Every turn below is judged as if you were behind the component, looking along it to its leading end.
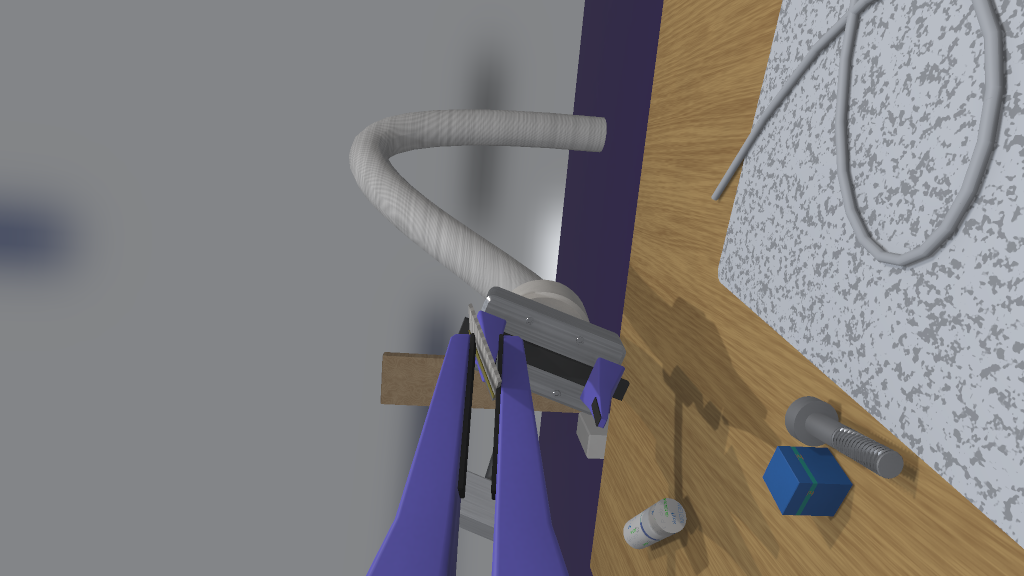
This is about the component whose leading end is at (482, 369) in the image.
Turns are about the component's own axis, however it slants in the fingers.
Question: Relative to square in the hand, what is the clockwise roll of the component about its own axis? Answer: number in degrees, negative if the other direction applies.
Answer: -24

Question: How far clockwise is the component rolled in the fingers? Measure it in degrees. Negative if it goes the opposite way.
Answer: -24
